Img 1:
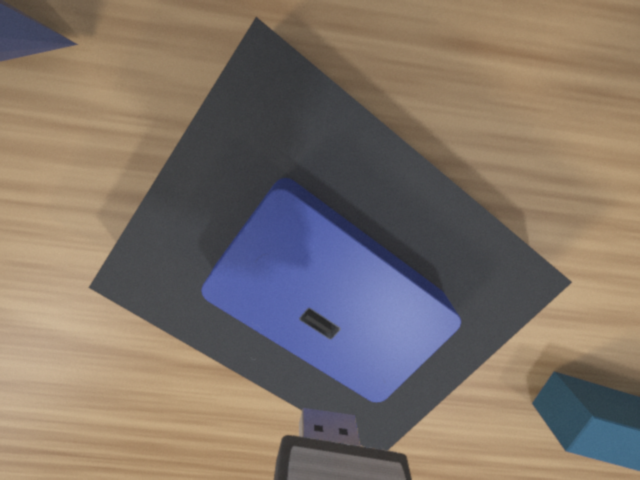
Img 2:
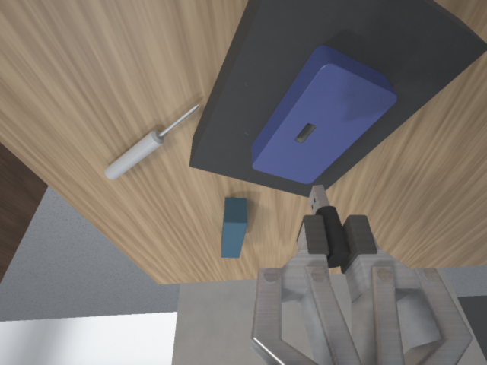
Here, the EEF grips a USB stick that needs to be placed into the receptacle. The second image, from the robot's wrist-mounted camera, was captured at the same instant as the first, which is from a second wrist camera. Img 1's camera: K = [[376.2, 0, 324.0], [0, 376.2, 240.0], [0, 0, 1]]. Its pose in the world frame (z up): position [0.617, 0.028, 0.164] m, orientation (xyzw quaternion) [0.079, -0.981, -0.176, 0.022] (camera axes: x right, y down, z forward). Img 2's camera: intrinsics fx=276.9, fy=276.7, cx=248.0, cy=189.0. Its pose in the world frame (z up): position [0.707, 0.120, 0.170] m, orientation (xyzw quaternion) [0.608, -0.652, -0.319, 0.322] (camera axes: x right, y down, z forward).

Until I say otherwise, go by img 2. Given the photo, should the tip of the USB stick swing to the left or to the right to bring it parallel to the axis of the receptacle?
Right

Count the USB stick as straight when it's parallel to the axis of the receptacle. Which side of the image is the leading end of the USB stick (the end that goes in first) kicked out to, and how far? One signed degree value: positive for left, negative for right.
5°

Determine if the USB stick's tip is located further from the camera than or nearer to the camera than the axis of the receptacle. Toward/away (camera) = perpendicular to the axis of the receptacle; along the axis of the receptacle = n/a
Further

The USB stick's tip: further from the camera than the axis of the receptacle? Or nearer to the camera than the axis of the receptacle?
Further

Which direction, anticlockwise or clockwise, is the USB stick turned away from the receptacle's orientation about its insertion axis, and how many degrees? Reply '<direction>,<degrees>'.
anticlockwise,25

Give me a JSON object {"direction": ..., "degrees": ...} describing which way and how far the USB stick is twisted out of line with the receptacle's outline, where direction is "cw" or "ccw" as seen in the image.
{"direction": "ccw", "degrees": 25}

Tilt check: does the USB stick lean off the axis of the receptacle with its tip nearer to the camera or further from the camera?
Nearer
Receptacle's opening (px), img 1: [320, 323]
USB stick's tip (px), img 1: [326, 419]
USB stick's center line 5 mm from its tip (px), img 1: [328, 436]
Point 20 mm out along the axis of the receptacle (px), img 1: [320, 366]
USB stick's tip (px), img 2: [315, 192]
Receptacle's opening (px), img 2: [305, 133]
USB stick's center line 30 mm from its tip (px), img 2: [335, 256]
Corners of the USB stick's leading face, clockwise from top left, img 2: [312, 185], [323, 184], [317, 199], [307, 200]
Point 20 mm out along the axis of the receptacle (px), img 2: [311, 162]
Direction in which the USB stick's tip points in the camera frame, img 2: [-0.13, -0.82, 0.56]
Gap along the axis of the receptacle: 36.6 mm
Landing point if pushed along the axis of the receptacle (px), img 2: [302, 135]
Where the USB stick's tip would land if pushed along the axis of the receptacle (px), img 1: [324, 326]
